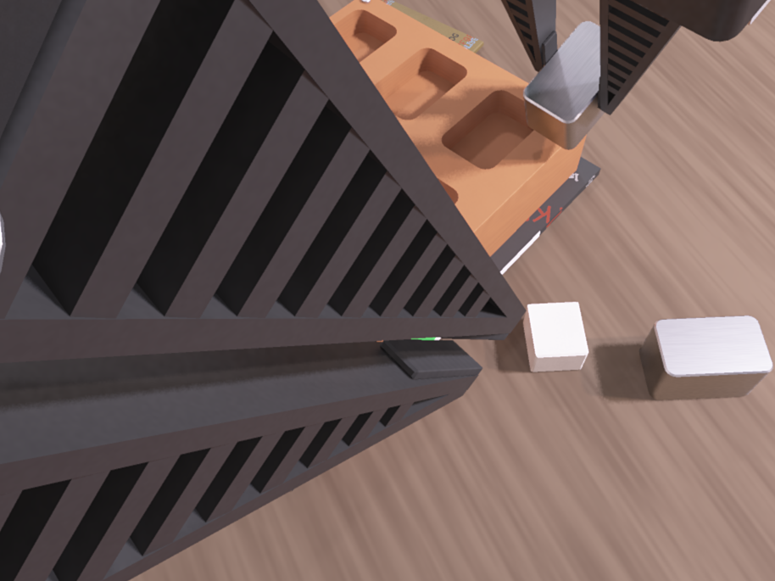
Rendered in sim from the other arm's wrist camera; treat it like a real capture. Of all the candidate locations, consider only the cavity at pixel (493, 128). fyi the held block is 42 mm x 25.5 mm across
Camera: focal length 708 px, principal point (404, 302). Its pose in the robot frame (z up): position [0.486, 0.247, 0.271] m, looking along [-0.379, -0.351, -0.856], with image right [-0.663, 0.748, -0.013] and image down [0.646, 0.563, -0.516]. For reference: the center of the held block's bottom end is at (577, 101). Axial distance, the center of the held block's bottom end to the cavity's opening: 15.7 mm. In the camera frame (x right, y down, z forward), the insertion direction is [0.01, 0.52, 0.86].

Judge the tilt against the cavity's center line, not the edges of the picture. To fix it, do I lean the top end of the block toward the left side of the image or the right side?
Right side
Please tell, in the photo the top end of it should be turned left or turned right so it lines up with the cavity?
right
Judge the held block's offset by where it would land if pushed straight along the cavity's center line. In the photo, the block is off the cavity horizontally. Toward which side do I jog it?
The left side
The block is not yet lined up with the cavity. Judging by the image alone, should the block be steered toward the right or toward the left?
Toward the left
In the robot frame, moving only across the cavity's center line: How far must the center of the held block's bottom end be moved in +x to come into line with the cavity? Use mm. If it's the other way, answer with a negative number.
+22
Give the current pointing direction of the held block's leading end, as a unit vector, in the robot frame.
[-0.33, -0.01, -0.94]
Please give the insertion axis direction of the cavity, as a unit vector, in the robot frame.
[0.00, 0.00, -1.00]
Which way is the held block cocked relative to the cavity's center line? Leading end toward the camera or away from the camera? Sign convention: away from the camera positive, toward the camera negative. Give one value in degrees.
+18
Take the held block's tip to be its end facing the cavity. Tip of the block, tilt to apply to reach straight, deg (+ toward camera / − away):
18°
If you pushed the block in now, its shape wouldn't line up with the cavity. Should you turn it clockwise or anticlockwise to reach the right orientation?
Turn it anticlockwise.
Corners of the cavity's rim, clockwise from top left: (435, 141), (498, 86), (549, 115), (487, 173)
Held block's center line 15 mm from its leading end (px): (577, 82)
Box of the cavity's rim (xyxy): [435, 86, 549, 173]
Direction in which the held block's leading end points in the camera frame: [0.23, 0.27, 0.94]
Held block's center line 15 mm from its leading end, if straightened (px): (584, 74)
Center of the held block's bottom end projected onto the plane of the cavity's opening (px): (570, 128)
